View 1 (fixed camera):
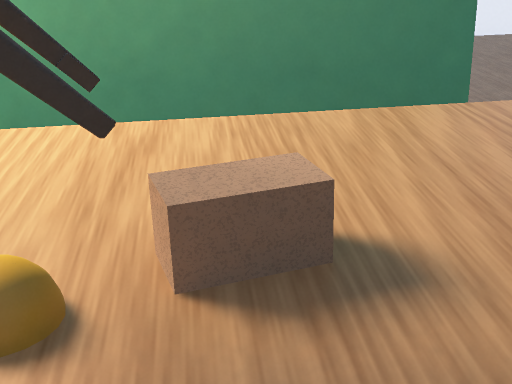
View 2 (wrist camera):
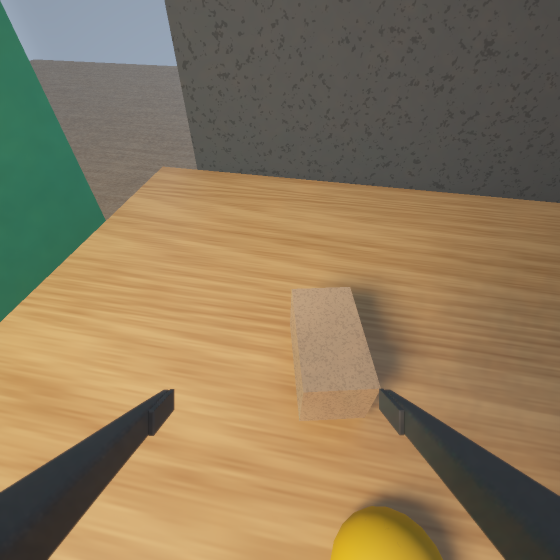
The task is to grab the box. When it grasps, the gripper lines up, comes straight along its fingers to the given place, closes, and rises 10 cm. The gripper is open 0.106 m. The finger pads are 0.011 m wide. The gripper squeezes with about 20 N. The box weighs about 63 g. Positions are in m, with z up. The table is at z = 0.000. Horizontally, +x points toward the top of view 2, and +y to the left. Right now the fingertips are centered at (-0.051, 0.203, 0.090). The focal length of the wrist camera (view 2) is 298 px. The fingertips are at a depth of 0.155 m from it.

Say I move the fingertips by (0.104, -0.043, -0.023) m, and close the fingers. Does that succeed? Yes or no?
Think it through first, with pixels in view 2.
Open fingertips: (265, 285) and (394, 286)
Their height above the table: 0.067 m
Way in: clear.
Between the pads: nothing. They close 0.016 m to the side of it.
Answer: No

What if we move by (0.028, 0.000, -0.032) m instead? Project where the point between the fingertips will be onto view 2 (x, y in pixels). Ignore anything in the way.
(277, 377)

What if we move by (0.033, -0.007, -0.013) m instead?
(287, 356)
